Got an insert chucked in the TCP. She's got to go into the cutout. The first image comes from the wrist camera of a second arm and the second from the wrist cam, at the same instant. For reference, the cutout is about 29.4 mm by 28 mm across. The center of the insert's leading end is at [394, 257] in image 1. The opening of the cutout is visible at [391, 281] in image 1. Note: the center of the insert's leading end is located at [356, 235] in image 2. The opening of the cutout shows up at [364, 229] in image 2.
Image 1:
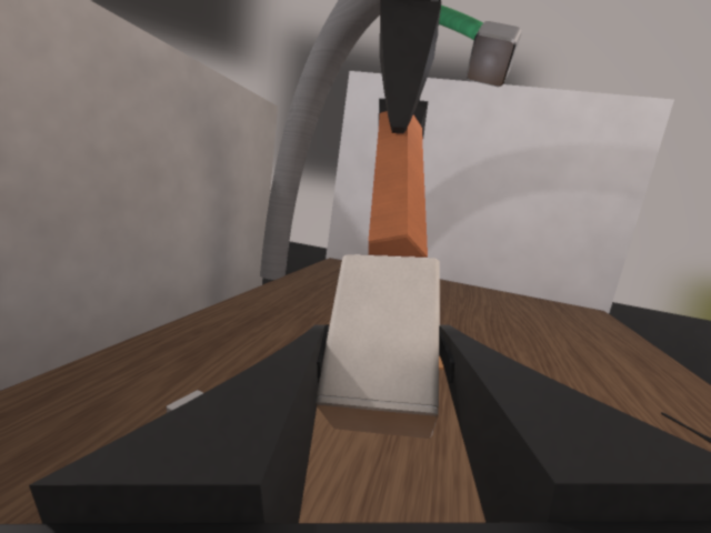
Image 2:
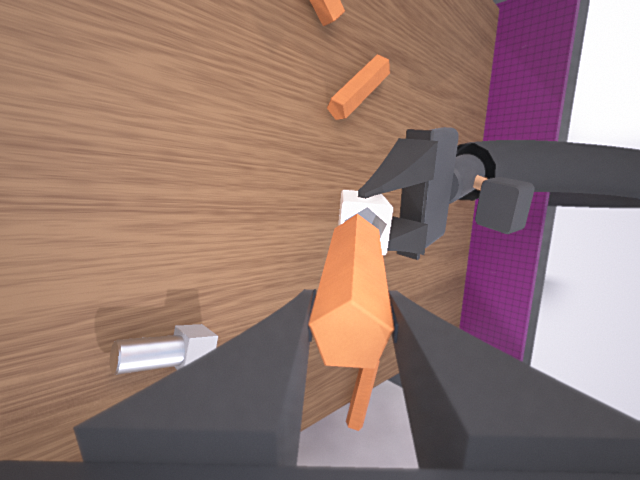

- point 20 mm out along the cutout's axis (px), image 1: [395, 242]
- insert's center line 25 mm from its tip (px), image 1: [395, 217]
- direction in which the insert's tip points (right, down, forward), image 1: [-0.06, 0.79, -0.61]
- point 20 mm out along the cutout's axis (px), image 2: [367, 237]
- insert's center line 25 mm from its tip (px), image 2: [355, 249]
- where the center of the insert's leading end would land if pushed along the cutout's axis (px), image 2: [355, 228]
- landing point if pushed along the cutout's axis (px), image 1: [391, 290]

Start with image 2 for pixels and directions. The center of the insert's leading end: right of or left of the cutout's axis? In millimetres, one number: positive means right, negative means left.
-6

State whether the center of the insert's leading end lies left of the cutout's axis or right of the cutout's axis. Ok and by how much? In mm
6 mm left

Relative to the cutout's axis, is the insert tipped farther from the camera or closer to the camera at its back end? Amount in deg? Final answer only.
2° farther

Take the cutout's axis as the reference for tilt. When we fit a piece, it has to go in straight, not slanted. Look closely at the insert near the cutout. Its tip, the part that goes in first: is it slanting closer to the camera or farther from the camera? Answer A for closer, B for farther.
A

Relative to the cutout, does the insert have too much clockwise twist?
No.

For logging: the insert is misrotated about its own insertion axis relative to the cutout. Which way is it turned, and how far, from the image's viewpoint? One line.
counterclockwise 4 degrees

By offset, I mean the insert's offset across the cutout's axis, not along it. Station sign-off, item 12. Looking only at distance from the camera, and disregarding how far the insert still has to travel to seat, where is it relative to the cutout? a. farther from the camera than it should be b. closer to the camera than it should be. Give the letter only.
b

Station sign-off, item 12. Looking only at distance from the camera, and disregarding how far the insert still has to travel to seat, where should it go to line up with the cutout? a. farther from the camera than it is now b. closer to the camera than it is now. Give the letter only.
a

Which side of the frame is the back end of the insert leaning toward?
Left
